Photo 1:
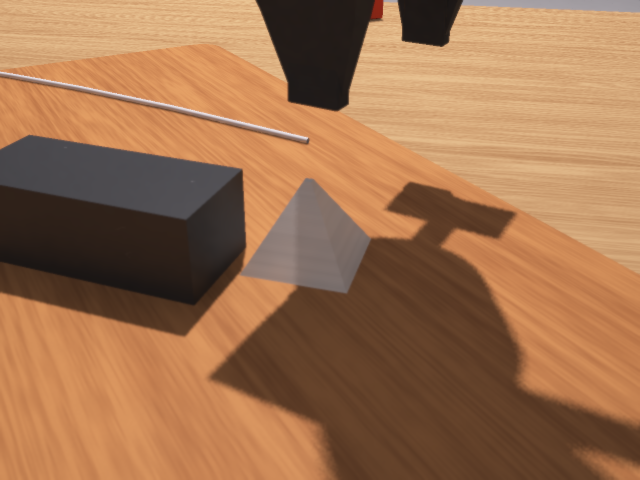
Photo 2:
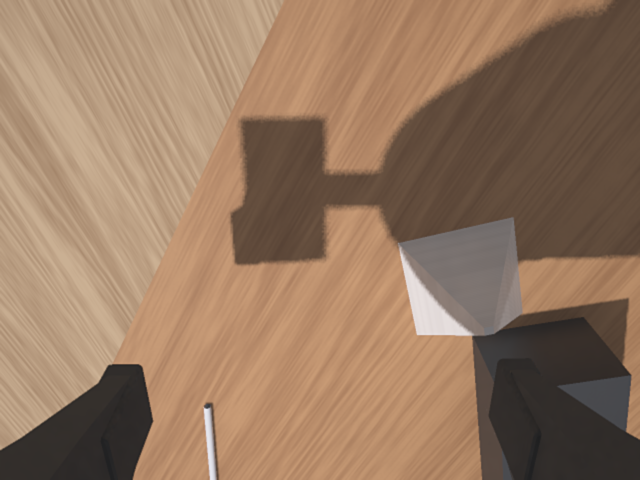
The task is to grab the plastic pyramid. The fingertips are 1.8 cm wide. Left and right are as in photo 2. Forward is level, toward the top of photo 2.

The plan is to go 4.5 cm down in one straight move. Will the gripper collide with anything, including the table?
Yes
